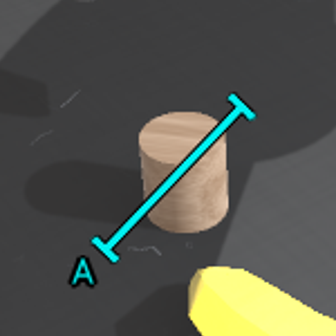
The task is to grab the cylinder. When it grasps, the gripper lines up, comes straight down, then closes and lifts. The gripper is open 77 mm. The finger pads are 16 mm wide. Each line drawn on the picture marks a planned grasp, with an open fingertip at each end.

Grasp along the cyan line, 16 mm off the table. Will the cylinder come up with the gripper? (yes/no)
yes
